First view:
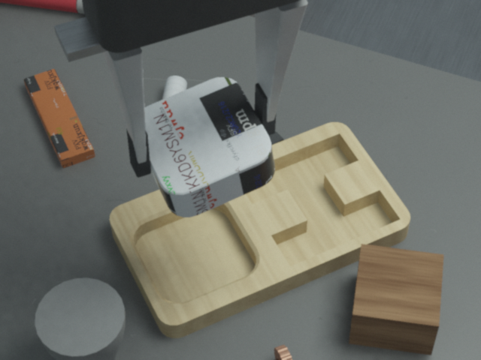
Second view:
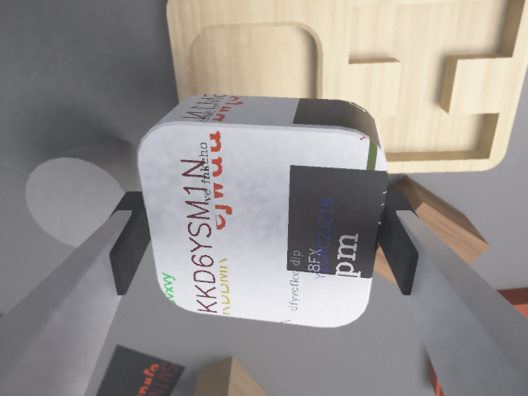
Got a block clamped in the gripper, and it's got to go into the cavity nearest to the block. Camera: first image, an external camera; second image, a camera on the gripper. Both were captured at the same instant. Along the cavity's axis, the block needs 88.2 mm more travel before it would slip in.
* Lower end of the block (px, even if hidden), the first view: x=207, y=158
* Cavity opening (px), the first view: x=194, y=247
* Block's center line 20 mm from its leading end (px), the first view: x=201, y=136
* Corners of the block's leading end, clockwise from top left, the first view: x=137, y=140, x=235, y=98, x=281, y=178, x=177, y=223
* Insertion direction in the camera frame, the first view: [0.02, 0.60, 0.80]
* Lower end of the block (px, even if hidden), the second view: x=270, y=193
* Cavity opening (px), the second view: x=255, y=95
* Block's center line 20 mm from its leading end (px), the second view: x=259, y=230
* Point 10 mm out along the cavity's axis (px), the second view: x=254, y=100
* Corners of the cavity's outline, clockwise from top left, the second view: x=184, y=30, x=319, y=24, x=317, y=152, x=200, y=155
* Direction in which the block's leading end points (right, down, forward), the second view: [0.16, -0.49, 0.86]
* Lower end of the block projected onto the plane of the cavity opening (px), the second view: x=274, y=111
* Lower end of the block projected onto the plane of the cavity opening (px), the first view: x=213, y=251
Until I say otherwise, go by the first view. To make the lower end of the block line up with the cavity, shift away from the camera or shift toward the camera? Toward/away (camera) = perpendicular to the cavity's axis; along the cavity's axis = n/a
Away
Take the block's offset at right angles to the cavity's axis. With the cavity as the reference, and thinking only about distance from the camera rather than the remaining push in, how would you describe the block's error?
Closer to the camera than the target
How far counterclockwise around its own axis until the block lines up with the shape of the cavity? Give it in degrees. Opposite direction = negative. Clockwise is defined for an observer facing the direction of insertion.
3
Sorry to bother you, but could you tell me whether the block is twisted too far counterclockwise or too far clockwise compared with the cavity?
Clockwise
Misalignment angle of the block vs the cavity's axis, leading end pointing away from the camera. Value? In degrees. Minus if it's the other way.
4
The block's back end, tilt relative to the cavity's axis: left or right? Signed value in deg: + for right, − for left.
-6
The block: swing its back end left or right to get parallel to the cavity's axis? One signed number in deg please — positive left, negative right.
-6
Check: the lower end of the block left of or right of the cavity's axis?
Right
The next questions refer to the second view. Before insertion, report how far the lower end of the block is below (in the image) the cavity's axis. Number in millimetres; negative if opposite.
7.7
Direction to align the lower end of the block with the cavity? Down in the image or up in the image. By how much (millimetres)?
Up, 7.7 mm
